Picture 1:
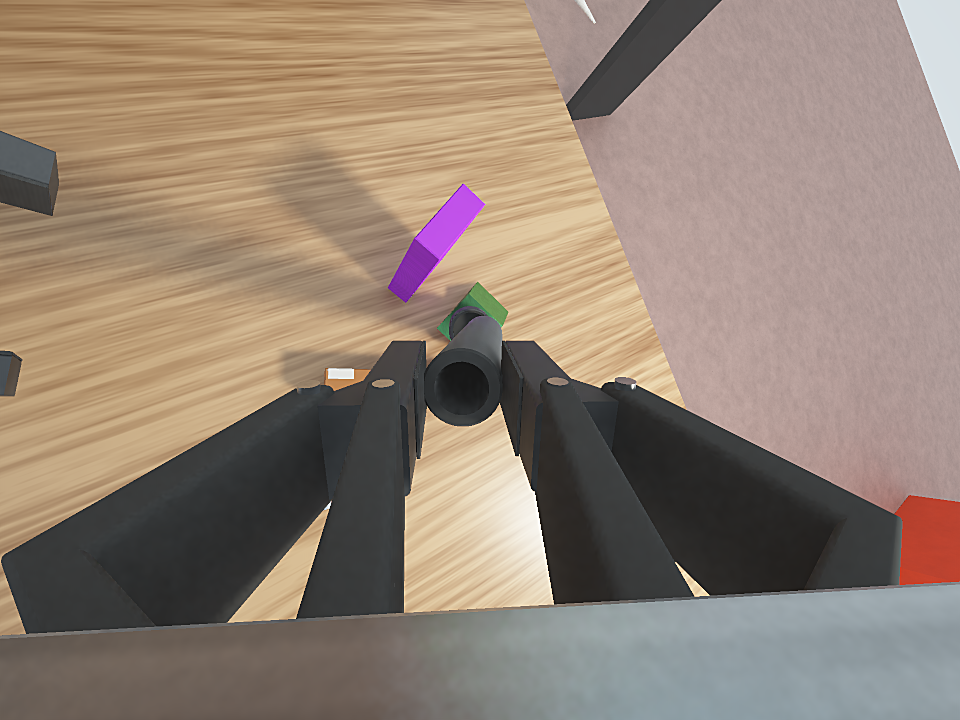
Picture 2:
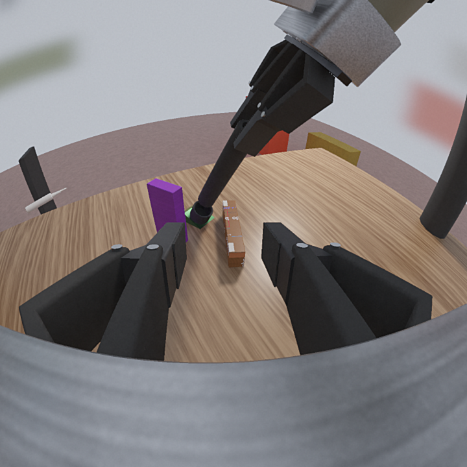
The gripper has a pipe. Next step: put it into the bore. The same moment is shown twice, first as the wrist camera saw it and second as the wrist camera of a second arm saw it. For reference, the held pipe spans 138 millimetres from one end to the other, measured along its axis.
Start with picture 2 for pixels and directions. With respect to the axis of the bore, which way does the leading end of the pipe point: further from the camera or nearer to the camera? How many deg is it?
Further, 8 degrees
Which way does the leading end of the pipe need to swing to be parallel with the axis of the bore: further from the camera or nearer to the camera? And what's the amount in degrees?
Nearer, 8 degrees
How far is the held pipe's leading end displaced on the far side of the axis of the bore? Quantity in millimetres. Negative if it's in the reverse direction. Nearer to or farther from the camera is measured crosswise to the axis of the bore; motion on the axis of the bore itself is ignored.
+7
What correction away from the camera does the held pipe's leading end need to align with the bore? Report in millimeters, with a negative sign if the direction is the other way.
-7
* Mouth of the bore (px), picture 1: (471,330)
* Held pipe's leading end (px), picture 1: (483,334)
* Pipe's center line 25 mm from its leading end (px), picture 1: (481,339)
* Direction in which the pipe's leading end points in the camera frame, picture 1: [0.06, -0.18, 0.98]
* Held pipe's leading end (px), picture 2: (206,199)
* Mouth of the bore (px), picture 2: (203,208)
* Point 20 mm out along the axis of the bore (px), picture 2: (207,200)
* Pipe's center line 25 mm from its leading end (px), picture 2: (211,190)
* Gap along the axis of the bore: 11 mm
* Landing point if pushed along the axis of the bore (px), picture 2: (203,204)
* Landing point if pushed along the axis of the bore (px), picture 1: (482,331)
